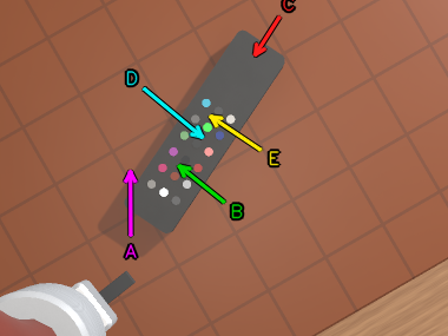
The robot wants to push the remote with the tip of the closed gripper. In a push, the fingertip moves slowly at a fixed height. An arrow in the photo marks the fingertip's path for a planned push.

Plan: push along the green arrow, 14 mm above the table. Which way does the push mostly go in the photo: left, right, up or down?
left

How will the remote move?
It slides, and turns clockwise by about 20° (seen from above).
